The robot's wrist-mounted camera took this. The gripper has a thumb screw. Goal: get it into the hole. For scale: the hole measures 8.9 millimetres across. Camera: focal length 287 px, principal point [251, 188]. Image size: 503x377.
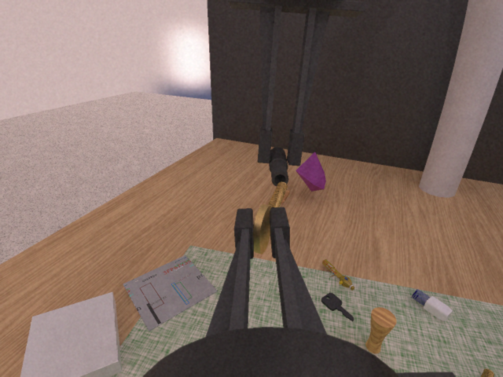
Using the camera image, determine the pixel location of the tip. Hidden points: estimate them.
[282, 185]
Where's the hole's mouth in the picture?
[280, 179]
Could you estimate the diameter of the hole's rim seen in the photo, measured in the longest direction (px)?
11 px
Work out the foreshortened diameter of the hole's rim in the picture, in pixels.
10 px
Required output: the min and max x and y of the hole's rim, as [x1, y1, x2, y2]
[274, 174, 285, 184]
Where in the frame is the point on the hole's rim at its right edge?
[285, 178]
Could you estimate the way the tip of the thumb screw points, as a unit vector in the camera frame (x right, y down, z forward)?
[0.36, -0.62, 0.70]
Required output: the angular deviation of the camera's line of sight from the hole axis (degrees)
25°
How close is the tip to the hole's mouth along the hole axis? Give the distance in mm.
6.7 mm
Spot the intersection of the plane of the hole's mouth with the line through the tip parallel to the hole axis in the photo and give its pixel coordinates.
[282, 182]
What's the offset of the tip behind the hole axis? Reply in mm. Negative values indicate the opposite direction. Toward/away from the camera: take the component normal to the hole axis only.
2.3
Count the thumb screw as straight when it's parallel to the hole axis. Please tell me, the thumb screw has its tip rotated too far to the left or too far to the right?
Too far to the right.
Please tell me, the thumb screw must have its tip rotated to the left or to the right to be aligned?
To the left.
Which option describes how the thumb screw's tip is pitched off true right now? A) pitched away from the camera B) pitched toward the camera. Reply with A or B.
B
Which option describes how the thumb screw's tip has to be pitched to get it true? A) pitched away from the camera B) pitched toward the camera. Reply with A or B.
A
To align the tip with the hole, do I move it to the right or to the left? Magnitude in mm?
left, 1.5 mm
